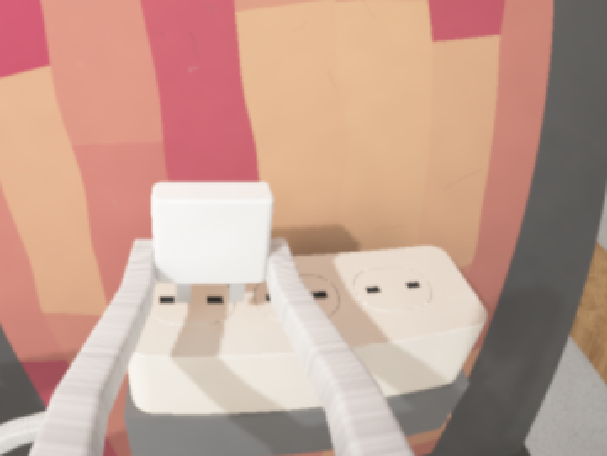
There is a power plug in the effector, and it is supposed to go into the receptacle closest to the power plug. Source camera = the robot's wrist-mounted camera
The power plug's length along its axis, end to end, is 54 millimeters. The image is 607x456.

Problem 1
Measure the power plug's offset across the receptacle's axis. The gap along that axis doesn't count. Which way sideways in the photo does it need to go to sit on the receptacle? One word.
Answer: left
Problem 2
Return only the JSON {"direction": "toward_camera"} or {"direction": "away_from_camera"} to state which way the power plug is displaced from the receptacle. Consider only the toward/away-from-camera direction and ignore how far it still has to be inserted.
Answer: {"direction": "toward_camera"}
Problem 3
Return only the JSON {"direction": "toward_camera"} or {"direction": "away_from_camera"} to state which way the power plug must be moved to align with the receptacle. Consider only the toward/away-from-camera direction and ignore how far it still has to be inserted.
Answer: {"direction": "away_from_camera"}
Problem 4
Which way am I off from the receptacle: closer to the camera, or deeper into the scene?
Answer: Closer to the camera.
